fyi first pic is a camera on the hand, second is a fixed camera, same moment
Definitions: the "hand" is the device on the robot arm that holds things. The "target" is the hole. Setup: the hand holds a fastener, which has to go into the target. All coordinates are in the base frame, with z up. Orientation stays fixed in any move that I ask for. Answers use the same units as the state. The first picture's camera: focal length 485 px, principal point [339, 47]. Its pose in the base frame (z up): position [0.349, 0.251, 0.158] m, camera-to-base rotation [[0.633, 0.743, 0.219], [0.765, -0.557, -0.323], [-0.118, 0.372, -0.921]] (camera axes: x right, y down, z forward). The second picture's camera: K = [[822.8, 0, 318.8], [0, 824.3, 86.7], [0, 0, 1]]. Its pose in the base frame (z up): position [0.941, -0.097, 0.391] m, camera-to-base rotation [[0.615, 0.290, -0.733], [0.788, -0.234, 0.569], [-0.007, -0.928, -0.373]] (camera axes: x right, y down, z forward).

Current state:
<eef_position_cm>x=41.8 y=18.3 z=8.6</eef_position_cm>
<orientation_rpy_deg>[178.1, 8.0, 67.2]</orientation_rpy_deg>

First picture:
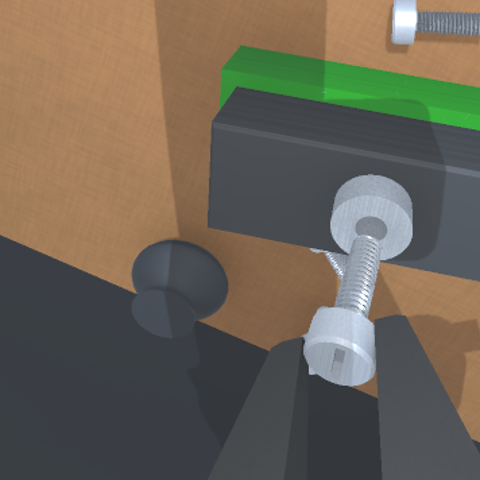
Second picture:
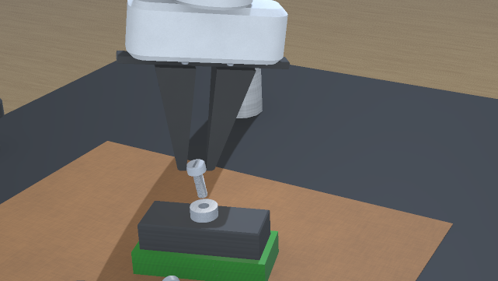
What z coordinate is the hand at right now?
8.6
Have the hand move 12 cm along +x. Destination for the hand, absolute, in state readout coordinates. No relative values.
x=53.8 y=18.3 z=8.6
